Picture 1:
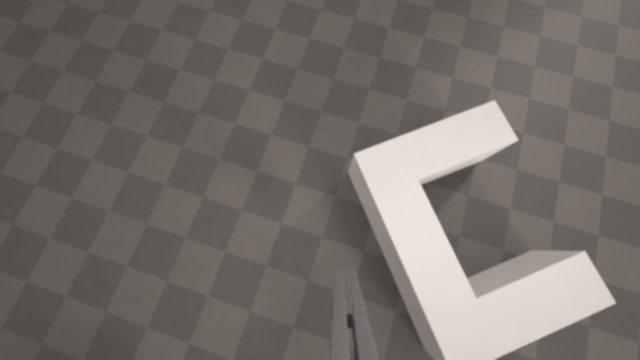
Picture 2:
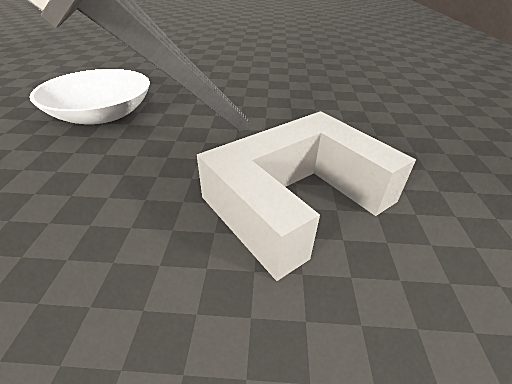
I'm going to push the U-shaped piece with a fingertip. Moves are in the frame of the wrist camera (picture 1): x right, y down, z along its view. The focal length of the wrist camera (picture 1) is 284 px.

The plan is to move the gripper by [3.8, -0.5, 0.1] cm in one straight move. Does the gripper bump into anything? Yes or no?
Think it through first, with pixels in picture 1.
Path of the gripper's tip: [344, 276] to [426, 263]
Height above the table: 2.6 cm to 2.6 cm
After 2.2 cm, a finger hits the U-shaped piece at [403, 265].
Answer: Yes
